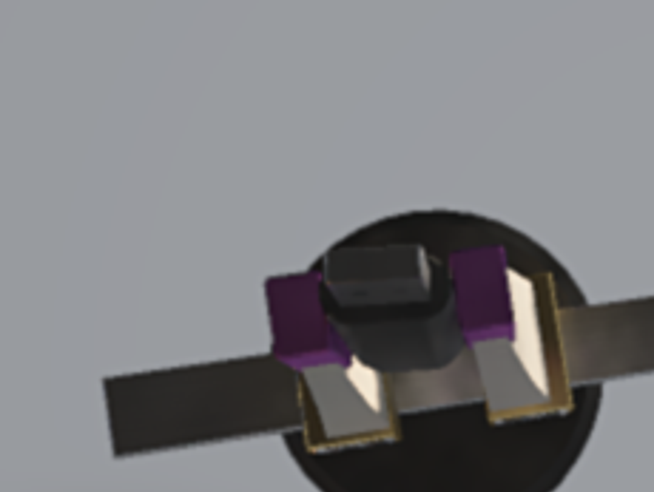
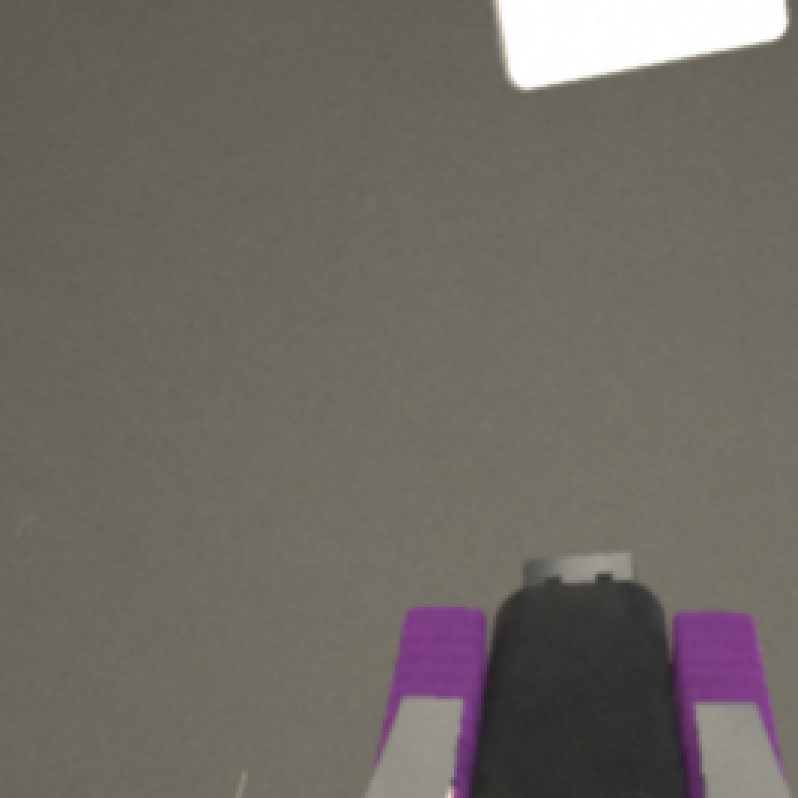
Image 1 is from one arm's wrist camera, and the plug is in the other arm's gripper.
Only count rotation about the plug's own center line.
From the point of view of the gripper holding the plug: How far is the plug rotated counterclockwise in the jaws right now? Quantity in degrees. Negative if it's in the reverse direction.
5

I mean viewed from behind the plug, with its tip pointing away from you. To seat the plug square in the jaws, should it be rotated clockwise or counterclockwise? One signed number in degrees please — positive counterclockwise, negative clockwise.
-5

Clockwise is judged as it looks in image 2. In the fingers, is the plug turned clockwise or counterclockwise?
Counterclockwise

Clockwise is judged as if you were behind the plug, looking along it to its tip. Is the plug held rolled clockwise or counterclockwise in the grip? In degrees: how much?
Counterclockwise, 5°
